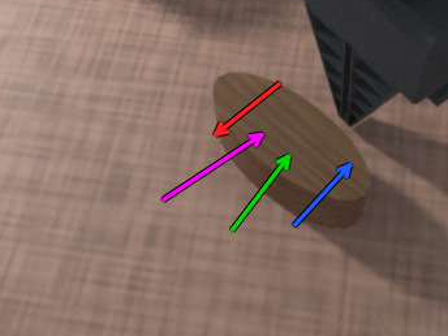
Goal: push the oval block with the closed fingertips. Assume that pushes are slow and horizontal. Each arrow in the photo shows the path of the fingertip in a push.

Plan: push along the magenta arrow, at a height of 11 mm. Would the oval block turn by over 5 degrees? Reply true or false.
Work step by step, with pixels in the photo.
The push goes from (163, 199) to (261, 134).
In the photo, it goes mostly right.
The center of mass is at (287, 149). Projected to the push's height, it's at (286, 155).
The push's line passes above the center of mass.
Pushing right, above the center of mass, turns it clockwise.
Answer: true
